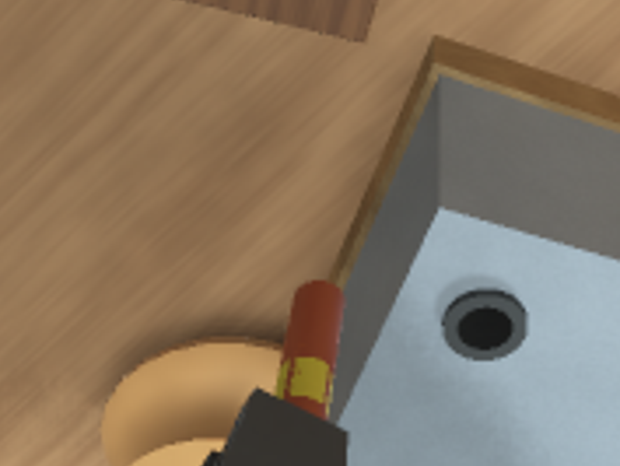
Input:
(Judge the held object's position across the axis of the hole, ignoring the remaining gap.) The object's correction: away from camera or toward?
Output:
Away from the camera.
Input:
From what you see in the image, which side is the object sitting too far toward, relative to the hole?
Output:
The left
